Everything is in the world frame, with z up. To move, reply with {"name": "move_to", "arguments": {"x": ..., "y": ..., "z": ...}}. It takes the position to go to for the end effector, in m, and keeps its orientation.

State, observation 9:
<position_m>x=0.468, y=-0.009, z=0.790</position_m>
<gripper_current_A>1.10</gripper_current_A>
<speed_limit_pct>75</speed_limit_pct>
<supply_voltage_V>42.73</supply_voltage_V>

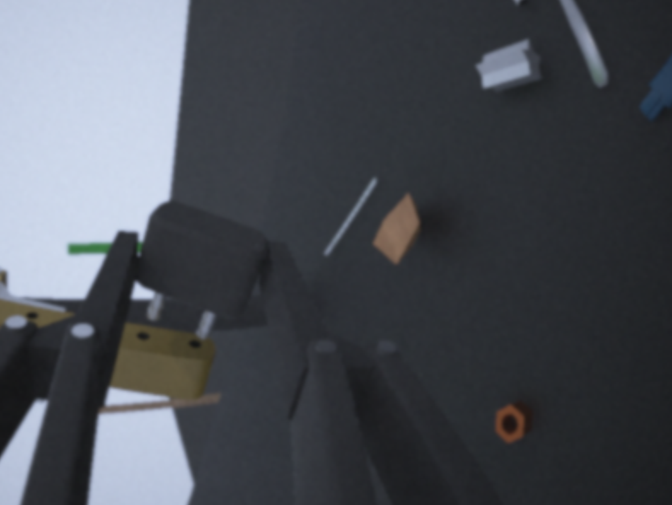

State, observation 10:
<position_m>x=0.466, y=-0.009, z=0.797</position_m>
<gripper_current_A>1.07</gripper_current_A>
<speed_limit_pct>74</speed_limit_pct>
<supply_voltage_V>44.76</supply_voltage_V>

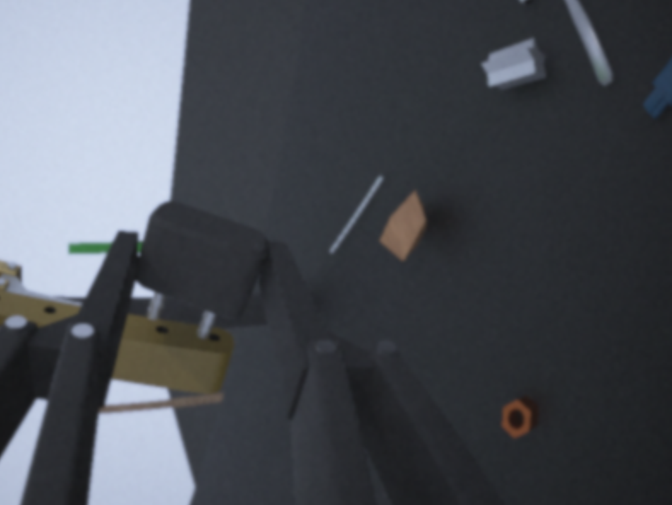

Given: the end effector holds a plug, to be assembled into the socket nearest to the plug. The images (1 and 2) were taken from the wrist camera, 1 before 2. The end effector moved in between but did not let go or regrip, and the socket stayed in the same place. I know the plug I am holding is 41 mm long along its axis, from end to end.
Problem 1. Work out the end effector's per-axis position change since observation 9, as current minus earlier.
x=-0.002, y=0.000, z=0.007
